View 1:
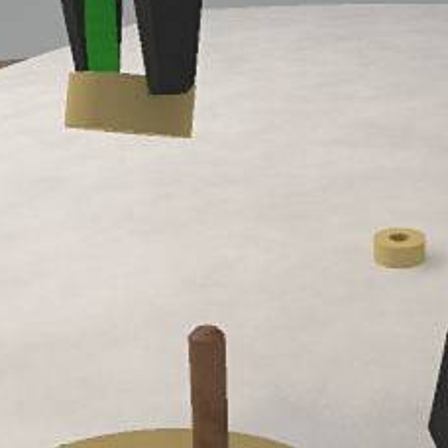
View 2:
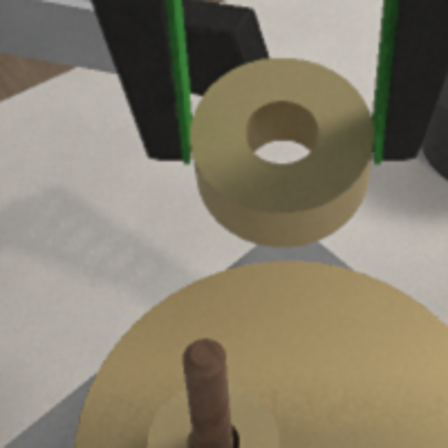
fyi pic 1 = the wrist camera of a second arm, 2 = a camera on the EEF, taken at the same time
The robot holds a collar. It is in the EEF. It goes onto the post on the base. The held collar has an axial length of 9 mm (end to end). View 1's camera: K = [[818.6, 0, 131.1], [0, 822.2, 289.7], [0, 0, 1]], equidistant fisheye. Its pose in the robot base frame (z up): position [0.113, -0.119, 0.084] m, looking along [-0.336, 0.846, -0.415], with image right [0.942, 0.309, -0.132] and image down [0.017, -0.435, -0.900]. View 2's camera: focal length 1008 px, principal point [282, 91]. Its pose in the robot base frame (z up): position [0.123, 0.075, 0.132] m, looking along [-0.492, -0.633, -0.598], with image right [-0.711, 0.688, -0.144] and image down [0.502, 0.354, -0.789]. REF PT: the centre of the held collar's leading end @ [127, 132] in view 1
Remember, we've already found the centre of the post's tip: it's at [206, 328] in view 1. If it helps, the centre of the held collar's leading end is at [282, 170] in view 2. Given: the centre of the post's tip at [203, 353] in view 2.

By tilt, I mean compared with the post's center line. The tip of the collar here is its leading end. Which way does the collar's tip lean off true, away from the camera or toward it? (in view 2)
Away
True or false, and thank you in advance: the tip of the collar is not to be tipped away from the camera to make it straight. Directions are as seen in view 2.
True
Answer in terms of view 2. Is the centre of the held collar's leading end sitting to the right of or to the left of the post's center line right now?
Right
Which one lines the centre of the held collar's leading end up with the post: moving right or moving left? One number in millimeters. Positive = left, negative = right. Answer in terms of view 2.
+11.3
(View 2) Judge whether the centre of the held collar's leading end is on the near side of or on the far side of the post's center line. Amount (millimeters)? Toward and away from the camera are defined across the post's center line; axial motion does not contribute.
5.7 mm to the far side
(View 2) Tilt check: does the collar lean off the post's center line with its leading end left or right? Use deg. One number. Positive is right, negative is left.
+1
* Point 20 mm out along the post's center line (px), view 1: [200, 203]
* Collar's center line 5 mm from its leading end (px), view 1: [130, 101]
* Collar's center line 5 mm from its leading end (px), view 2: [282, 148]
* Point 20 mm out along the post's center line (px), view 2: [194, 269]
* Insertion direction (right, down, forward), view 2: [0.00, 0.70, 0.71]
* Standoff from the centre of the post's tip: 31.3 mm
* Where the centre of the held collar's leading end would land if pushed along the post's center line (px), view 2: [282, 312]
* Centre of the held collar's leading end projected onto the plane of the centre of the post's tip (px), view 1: [140, 320]
